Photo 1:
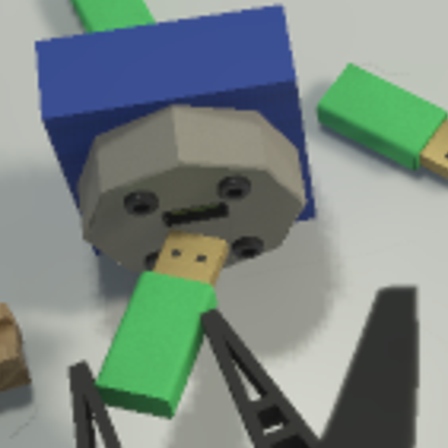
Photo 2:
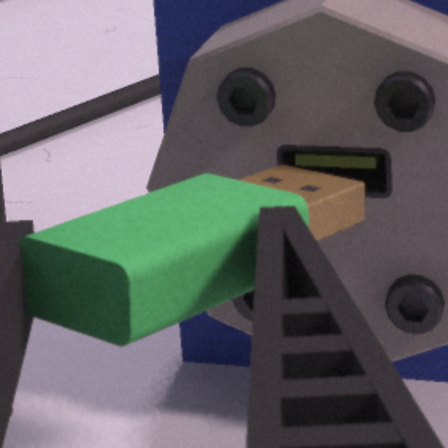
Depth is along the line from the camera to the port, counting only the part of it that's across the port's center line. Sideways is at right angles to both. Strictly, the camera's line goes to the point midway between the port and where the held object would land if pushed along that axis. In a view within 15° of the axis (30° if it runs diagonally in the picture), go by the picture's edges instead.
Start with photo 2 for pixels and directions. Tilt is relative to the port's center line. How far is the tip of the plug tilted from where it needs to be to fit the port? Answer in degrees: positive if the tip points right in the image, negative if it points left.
+24°
